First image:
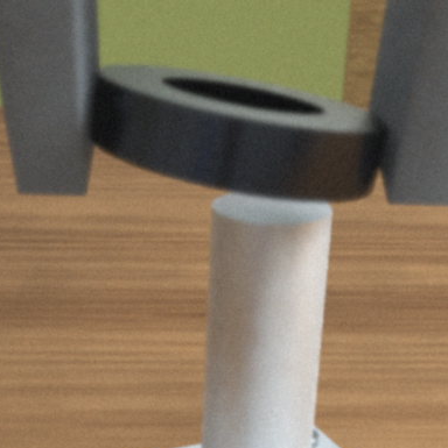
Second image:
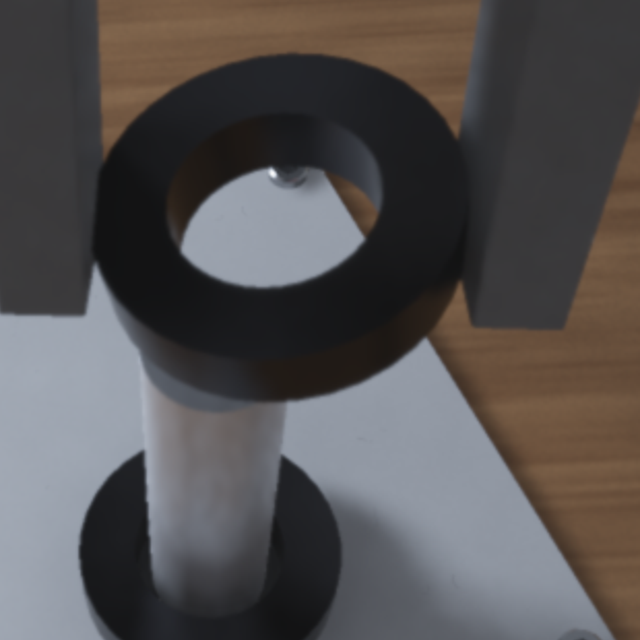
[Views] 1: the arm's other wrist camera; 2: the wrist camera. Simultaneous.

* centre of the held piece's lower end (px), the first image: (229, 160)
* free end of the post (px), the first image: (271, 206)
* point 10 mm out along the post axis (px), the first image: (276, 130)
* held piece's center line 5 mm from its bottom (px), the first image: (237, 119)
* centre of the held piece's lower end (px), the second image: (281, 247)
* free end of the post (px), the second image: (216, 346)
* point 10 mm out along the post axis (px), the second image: (218, 286)
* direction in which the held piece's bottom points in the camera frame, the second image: [0.21, 0.46, 0.86]
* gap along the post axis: 7.6 mm
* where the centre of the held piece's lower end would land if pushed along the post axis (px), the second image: (276, 293)
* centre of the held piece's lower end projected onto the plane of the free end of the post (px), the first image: (226, 220)
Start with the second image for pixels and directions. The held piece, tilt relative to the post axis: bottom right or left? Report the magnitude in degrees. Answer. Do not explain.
9.1 degrees right
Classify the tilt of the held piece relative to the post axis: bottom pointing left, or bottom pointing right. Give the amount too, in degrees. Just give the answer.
9.1 degrees right
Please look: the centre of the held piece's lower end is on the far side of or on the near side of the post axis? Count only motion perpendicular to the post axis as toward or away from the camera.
far side
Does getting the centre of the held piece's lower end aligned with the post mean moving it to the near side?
yes
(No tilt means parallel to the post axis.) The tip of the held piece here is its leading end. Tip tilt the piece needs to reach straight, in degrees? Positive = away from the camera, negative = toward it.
-2.9°
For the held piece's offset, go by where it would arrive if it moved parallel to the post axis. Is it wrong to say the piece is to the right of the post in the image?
No
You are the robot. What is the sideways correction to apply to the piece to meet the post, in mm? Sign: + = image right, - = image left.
-5.7 mm
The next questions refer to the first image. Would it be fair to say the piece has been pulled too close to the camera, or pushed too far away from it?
pulled
